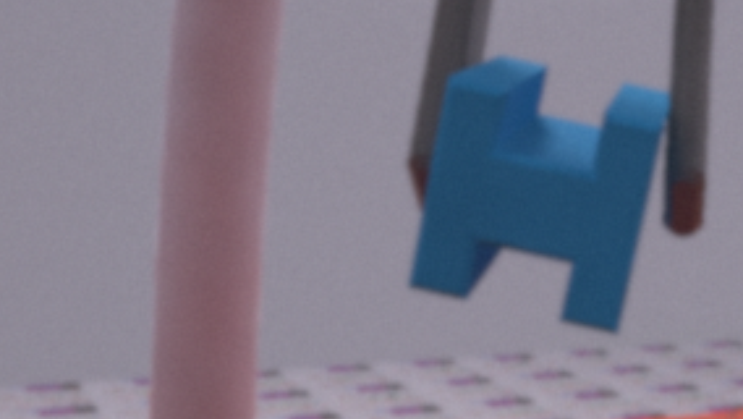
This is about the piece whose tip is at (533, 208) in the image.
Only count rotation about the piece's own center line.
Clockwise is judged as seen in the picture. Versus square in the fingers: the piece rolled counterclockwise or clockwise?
Clockwise
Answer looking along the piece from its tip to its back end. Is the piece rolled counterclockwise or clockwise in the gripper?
Clockwise
